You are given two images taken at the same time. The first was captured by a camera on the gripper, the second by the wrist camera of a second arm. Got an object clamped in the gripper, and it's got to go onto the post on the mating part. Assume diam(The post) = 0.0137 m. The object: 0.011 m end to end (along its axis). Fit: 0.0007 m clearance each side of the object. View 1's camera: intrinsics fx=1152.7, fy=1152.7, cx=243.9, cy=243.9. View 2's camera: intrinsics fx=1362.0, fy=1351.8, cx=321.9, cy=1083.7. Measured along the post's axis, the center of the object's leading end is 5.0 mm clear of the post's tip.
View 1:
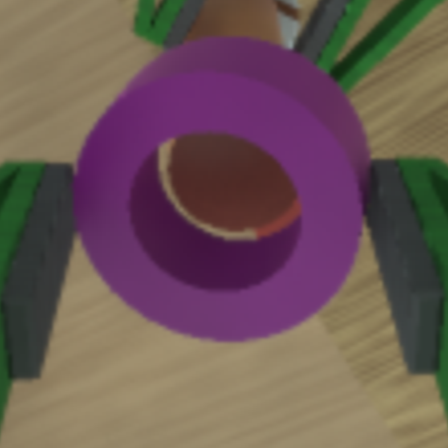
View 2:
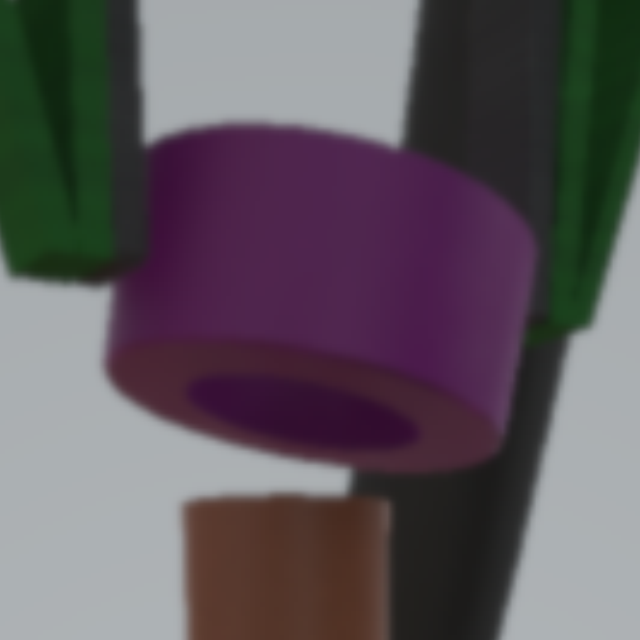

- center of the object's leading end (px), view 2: x=303, y=415
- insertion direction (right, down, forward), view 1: [-0.02, -0.44, 0.90]
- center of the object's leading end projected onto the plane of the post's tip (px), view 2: x=303, y=501
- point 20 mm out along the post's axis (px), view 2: x=280, y=153
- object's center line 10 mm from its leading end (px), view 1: x=216, y=210
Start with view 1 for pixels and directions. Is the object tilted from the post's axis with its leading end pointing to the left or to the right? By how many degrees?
right, 11°
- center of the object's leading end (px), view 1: x=236, y=166
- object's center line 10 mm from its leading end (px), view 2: x=329, y=244
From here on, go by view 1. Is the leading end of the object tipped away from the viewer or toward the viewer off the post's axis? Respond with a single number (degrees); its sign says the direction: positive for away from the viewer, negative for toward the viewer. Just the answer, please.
0
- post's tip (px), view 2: x=284, y=504
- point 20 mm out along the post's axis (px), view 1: x=240, y=261
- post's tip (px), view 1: x=236, y=169
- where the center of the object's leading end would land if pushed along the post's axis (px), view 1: x=235, y=147
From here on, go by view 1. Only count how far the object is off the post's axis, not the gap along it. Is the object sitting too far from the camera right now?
No
